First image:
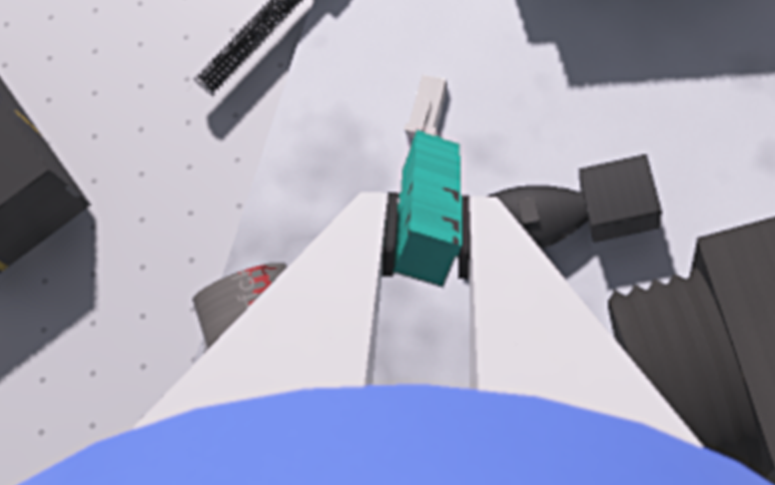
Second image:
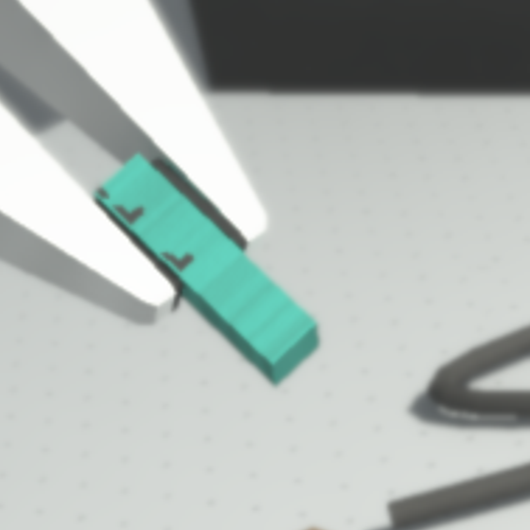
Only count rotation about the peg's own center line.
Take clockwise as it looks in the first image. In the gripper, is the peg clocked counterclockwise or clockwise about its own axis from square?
clockwise
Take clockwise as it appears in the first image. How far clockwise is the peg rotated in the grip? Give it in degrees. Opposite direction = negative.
17
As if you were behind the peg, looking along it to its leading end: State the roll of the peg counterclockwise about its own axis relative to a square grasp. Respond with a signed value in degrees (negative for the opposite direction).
-17
